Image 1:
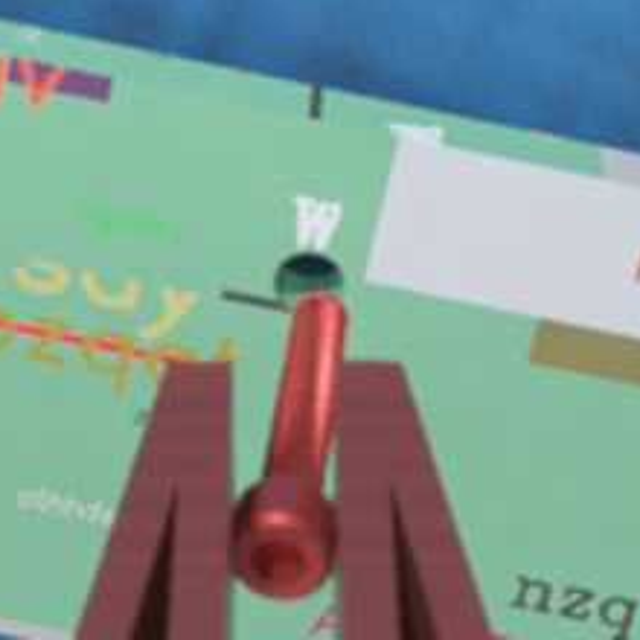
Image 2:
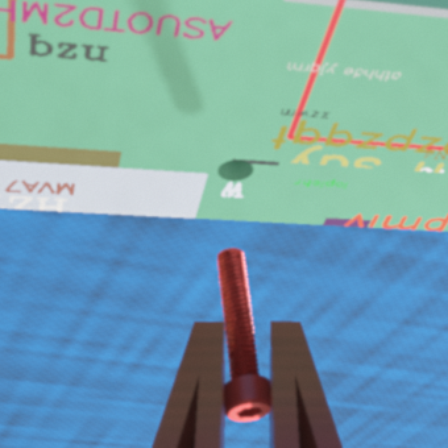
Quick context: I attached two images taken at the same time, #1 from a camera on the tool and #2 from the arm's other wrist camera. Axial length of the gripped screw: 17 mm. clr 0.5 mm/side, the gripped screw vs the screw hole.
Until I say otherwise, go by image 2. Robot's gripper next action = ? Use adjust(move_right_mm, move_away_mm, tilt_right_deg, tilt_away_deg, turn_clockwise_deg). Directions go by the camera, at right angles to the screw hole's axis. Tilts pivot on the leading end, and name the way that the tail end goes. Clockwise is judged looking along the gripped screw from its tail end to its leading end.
adjust(1.1, -3.9, -4, 1, 0)
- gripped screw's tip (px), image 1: (321, 315)
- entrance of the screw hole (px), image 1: (308, 283)
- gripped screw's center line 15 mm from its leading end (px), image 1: (283, 535)
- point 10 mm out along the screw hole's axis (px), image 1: (299, 405)
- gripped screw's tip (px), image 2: (230, 254)
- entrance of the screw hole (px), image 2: (235, 170)
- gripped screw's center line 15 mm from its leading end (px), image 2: (247, 395)
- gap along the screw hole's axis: 8.0 mm
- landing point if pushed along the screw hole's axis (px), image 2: (227, 190)
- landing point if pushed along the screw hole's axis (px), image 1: (327, 222)
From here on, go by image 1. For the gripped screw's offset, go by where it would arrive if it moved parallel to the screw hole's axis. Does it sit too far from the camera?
No.
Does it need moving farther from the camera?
Yes.
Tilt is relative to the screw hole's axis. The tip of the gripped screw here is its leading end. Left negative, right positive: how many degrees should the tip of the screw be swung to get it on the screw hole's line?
-4°
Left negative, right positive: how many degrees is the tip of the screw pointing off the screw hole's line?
4°
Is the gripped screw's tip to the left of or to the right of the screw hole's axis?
right
